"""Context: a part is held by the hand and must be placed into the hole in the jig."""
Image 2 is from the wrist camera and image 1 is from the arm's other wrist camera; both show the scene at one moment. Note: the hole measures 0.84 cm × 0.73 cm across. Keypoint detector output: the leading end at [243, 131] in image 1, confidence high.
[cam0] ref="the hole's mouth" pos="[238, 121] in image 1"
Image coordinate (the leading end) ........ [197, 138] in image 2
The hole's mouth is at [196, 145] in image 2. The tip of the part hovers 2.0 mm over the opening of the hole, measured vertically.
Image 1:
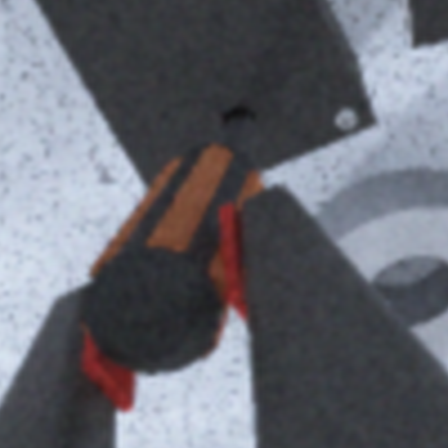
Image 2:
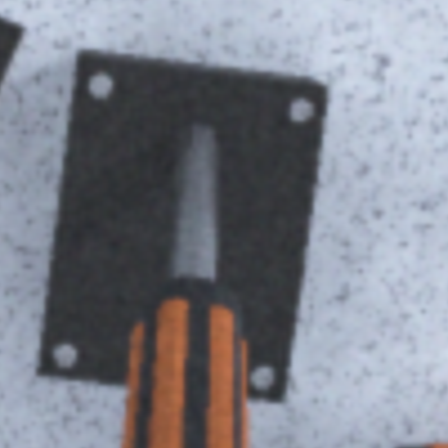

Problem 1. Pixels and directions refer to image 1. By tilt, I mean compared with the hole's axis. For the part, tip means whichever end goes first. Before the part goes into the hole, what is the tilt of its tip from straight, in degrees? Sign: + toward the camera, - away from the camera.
-24.1°
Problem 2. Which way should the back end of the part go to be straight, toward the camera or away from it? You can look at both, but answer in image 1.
Away from the camera, by 24.1°.
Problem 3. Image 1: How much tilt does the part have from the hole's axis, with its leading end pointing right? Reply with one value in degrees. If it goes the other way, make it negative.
6.2
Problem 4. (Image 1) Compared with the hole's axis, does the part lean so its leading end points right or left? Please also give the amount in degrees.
Right, 6.2 degrees
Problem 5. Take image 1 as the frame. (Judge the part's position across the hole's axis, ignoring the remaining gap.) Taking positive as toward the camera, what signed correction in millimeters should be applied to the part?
+2 mm
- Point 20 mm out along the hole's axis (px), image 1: [246, 173]
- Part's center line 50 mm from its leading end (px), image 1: [219, 180]
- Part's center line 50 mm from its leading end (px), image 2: [191, 290]
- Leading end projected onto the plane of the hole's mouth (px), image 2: [197, 136]
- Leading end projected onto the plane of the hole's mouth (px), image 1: [242, 126]
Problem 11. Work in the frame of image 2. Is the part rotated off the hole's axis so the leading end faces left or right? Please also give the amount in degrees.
Right, 4.1 degrees
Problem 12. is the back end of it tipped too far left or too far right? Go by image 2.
left
